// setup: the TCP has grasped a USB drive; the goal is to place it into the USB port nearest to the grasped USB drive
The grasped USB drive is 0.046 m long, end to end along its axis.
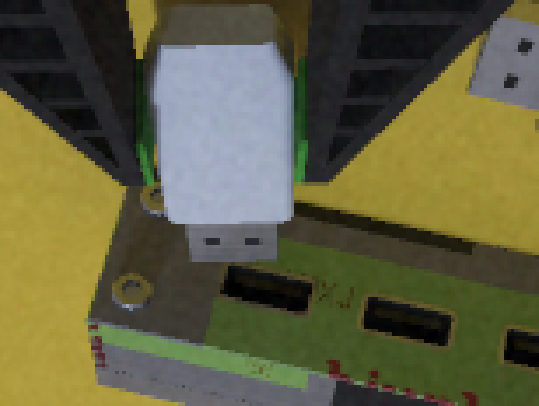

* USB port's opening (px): x=266, y=289
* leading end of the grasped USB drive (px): x=234, y=248
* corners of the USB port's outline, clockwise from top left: x=228, y=263, x=313, y=283, x=305, y=315, x=220, y=295
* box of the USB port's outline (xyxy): [220, 263, 313, 315]
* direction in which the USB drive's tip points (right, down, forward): [0.03, 0.36, 0.93]
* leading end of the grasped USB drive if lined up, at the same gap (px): x=271, y=252
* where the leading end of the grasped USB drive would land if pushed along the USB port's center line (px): x=232, y=285
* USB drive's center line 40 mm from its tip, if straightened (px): x=244, y=70
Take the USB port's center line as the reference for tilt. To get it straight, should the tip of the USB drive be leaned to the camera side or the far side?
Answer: Lean it 2° to the far side.
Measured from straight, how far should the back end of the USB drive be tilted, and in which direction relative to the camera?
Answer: 2°, toward the camera
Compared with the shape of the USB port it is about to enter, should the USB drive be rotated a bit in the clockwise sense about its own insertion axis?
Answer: Yes
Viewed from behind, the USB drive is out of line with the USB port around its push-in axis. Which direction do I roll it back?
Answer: Clockwise
